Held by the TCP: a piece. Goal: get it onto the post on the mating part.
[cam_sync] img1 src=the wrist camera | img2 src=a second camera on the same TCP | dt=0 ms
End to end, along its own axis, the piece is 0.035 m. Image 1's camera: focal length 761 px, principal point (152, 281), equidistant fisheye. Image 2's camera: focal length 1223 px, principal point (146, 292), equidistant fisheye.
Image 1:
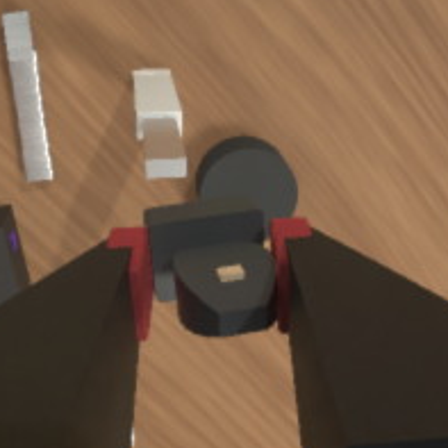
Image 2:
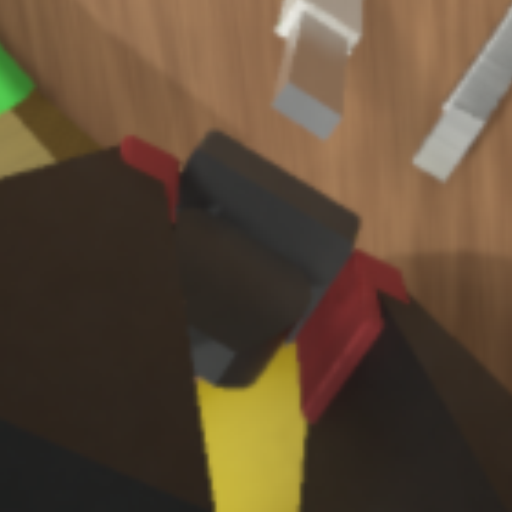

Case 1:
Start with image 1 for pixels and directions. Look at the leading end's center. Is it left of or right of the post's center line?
right
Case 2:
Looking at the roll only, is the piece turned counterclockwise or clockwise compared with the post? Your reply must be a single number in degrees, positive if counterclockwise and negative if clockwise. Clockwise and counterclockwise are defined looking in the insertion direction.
+4
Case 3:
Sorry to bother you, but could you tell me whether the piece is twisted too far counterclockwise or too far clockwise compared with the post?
Counterclockwise
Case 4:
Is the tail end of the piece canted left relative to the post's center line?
no
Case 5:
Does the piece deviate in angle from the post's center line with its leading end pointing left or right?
left
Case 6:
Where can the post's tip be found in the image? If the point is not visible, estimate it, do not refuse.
(166, 168)
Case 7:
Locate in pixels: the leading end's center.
(200, 238)
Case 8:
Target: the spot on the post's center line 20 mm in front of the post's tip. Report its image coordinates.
(170, 193)
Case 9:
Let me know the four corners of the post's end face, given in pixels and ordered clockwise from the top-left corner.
(145, 159), (186, 158), (187, 176), (146, 178)
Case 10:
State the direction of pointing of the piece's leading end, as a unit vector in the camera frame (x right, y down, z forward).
[-0.14, -0.44, 0.89]
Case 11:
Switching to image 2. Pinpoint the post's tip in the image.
(306, 111)
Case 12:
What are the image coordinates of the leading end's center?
(256, 223)
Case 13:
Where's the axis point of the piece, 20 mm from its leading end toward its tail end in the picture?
(222, 288)
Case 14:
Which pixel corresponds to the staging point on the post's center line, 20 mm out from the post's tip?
(299, 157)
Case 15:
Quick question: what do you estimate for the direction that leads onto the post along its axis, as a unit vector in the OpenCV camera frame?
[0.17, -0.47, 0.86]
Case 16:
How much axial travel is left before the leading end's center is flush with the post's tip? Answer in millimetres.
48.2 mm
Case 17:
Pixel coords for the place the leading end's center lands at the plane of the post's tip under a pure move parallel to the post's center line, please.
(283, 97)
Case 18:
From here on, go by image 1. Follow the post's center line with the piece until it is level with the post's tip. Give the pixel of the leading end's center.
(183, 166)
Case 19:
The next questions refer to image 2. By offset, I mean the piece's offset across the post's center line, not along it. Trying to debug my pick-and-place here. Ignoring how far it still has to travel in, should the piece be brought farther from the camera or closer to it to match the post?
Farther
